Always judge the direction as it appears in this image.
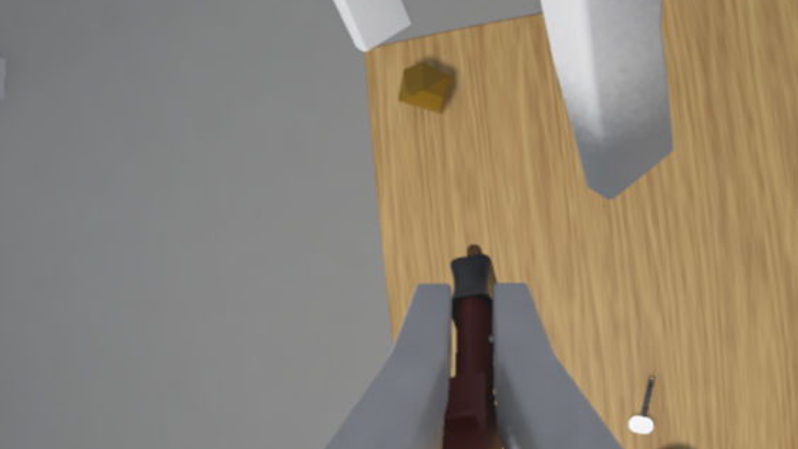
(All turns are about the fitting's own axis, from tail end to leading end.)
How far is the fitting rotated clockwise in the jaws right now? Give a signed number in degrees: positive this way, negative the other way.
-13
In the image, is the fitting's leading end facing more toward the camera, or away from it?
Away
